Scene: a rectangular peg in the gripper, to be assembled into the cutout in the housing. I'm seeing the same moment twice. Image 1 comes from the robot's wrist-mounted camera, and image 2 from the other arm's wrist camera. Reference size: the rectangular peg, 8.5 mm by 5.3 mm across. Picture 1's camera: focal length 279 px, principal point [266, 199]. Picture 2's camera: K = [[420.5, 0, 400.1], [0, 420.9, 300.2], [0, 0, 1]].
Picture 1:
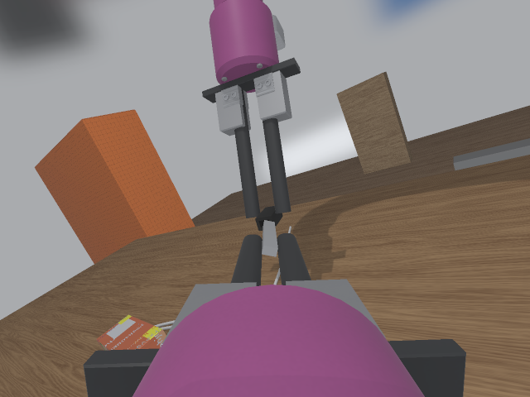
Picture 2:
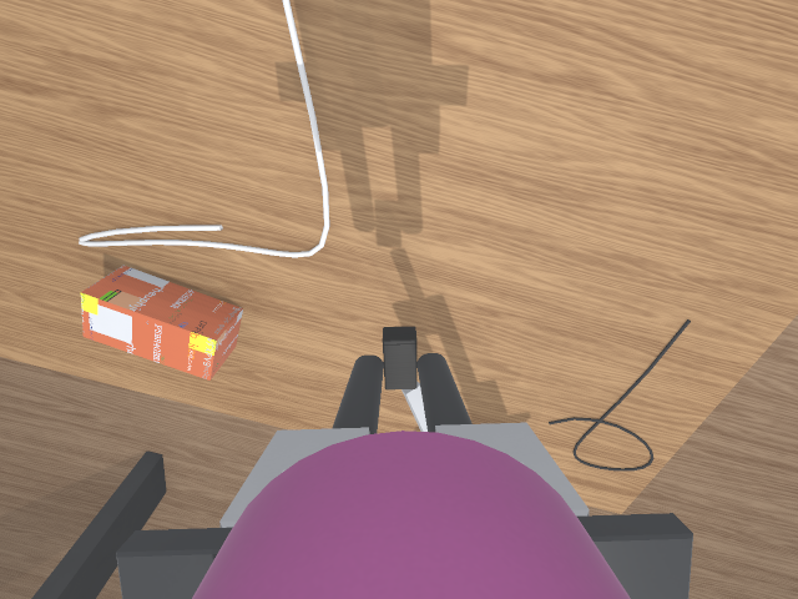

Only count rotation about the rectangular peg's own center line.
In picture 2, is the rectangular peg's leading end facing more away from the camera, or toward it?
Toward

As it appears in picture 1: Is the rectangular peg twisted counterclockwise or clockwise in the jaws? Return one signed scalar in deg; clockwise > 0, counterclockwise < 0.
13

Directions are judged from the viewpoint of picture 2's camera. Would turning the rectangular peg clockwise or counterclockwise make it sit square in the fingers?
Clockwise

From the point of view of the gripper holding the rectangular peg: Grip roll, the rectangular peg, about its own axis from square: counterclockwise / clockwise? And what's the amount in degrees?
Clockwise, 13°
